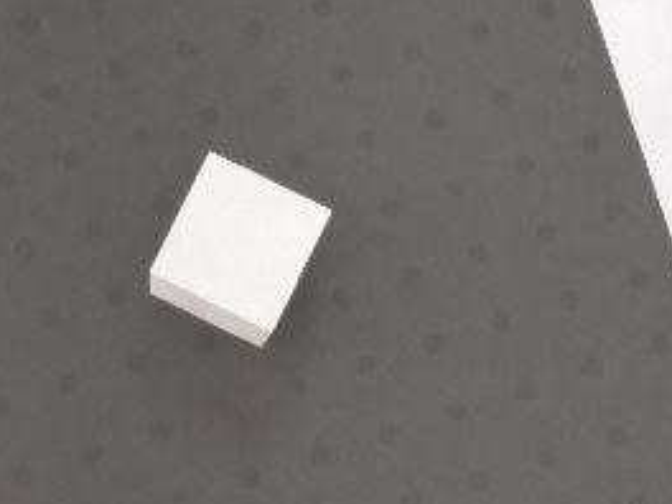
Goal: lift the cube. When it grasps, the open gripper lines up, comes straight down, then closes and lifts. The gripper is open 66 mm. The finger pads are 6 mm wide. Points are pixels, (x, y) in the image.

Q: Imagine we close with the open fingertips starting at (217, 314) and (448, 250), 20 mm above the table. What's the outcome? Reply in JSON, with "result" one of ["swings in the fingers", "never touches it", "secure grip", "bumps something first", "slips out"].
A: {"result": "bumps something first"}
